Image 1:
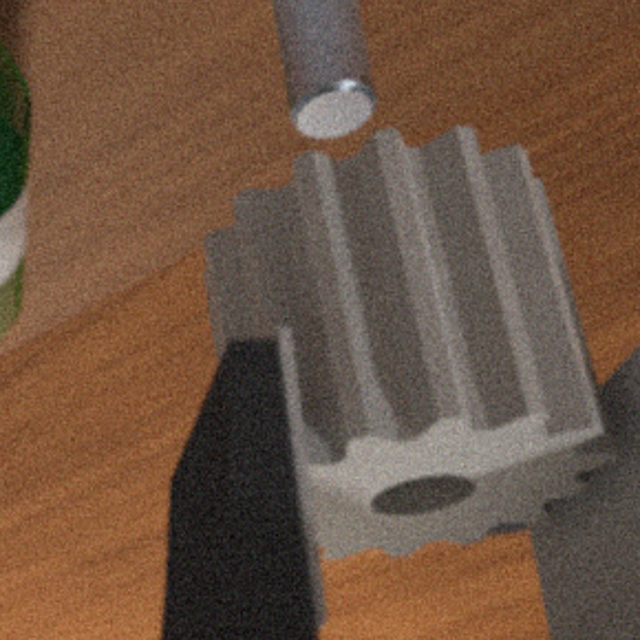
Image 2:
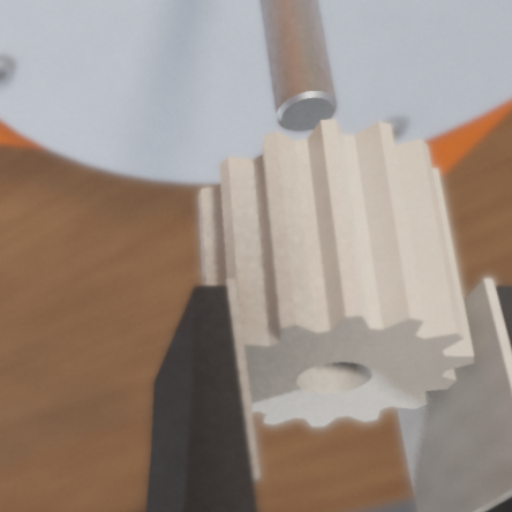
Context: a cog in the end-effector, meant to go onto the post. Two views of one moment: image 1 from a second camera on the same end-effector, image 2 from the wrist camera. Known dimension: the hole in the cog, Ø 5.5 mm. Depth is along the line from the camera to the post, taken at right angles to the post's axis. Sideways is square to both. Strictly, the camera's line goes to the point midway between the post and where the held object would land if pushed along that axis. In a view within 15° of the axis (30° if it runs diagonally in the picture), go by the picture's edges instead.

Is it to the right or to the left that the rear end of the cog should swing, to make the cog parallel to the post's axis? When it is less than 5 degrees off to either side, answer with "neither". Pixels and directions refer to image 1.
neither
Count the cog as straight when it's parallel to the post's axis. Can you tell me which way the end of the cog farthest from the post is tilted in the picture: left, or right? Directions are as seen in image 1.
Right
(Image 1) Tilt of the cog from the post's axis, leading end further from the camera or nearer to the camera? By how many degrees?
nearer, 1 degree
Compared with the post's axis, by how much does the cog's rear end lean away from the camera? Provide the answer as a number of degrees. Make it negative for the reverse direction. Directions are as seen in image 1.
1
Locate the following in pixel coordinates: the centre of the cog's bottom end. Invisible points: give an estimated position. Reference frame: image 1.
[365, 232]
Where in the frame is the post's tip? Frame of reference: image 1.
[334, 114]
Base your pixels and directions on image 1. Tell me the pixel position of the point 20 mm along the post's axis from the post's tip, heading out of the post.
[383, 400]
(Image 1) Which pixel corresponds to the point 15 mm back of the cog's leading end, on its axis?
[414, 461]
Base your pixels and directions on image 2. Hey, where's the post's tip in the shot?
[307, 115]
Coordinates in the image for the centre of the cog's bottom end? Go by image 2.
[312, 198]
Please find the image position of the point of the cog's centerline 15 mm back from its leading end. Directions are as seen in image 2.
[331, 354]
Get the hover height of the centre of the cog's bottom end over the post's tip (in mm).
8.8 mm
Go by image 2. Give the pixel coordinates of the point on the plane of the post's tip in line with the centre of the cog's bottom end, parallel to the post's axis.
[299, 116]
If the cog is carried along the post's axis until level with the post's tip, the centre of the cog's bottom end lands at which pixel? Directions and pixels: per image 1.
[344, 113]
